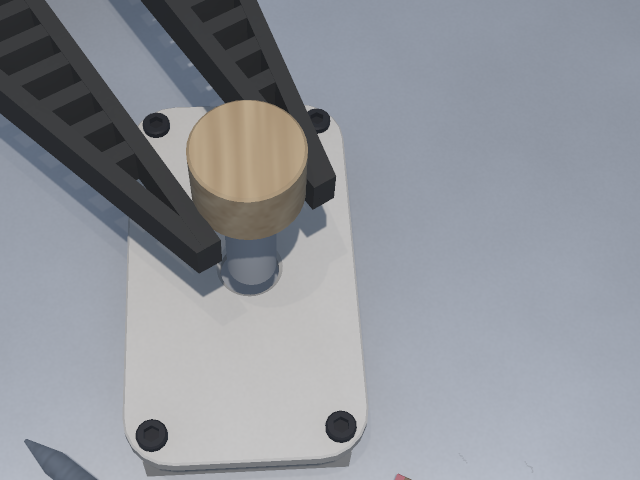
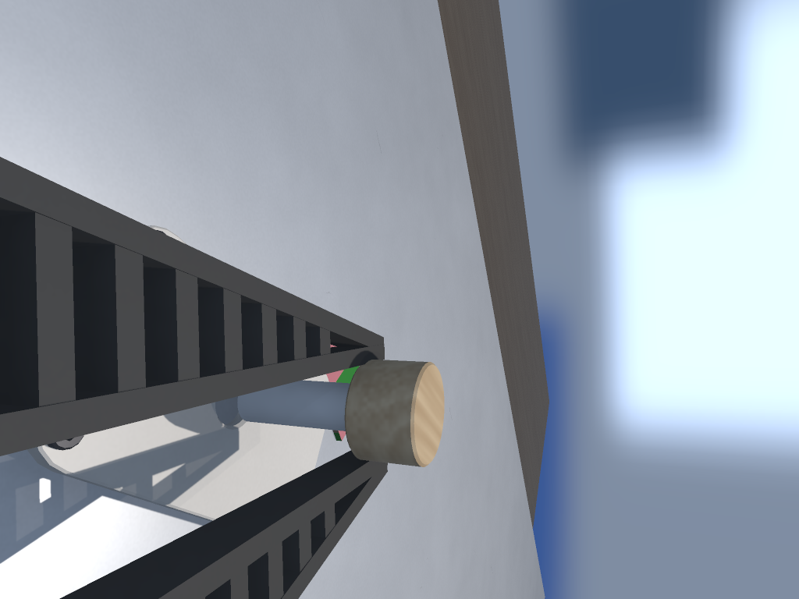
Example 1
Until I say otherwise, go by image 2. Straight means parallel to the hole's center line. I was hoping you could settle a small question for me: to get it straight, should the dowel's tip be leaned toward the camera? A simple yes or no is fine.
No
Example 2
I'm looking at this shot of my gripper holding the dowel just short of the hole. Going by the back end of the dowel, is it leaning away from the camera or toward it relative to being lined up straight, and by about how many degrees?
Away from the camera, 2°
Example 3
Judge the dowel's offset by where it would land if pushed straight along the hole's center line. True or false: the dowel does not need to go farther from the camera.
True
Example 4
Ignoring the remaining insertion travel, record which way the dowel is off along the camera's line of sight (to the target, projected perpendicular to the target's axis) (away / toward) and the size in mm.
Away, 1.0 mm
